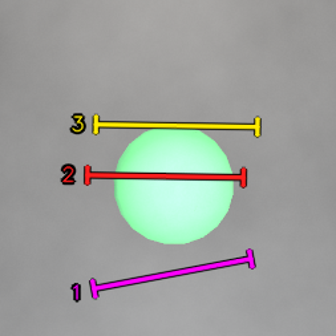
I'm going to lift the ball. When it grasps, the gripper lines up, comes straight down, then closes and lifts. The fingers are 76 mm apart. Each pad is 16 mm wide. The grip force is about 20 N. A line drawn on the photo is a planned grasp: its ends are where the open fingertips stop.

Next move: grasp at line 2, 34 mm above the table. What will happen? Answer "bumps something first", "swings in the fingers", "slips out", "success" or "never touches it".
success
